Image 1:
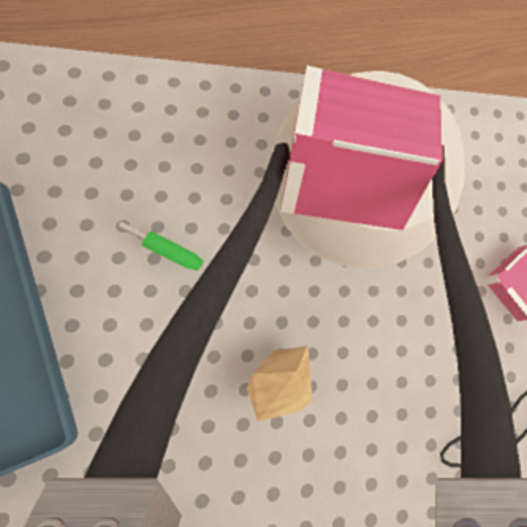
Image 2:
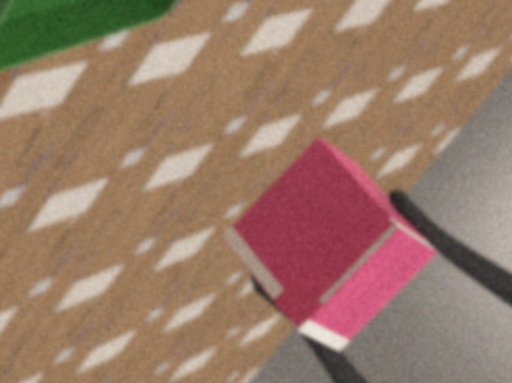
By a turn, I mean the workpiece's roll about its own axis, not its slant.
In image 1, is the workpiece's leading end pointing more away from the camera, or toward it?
away
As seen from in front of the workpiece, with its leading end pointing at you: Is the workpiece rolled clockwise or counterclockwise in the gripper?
counterclockwise
